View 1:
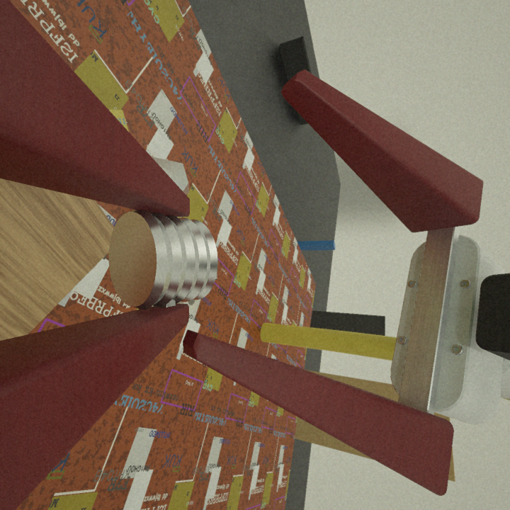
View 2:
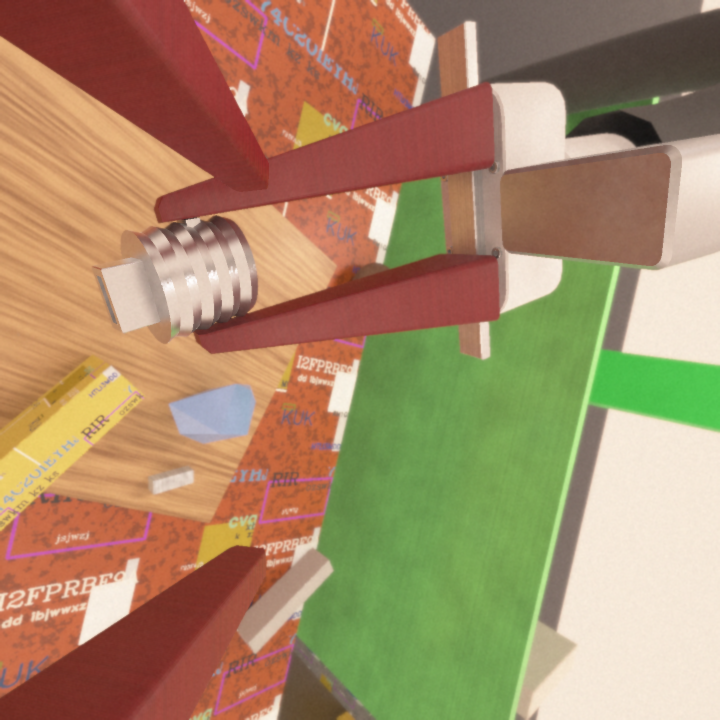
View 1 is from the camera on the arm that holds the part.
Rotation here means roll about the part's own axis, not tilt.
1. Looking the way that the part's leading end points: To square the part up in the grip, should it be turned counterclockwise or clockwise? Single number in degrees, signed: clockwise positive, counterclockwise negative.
6.8
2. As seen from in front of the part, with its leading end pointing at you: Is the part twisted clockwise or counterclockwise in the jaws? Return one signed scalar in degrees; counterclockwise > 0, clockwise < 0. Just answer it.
-6.8
